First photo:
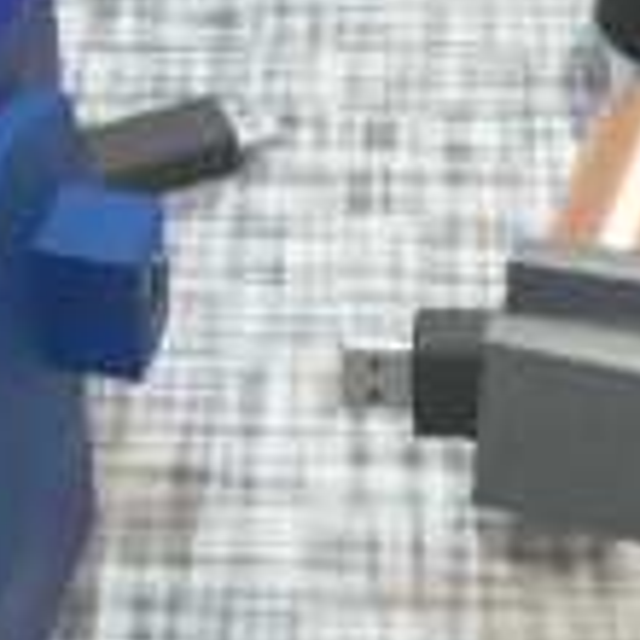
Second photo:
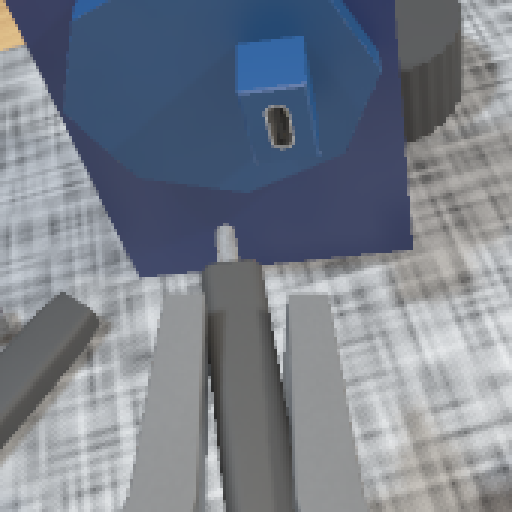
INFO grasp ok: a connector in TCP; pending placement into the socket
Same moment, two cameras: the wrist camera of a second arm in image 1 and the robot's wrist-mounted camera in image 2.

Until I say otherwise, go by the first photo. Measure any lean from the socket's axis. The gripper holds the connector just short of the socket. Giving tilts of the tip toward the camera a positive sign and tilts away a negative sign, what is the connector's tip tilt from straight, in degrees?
+4.1°

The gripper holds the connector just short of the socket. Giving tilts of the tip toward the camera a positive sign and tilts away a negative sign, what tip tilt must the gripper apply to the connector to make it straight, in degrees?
-4.1°

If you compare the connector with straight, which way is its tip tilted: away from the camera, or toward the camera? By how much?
Toward the camera, 4.1 degrees

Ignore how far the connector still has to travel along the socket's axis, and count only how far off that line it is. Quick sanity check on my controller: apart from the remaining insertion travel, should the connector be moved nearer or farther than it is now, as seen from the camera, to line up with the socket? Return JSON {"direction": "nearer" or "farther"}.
{"direction": "farther"}

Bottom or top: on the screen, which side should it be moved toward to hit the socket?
top

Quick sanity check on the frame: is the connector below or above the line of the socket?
Below

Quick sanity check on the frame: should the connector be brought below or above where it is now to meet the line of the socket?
Above

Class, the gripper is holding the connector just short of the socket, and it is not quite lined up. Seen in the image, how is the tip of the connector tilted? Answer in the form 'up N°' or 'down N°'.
down 7.1°

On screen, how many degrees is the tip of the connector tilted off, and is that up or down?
7.1°, down
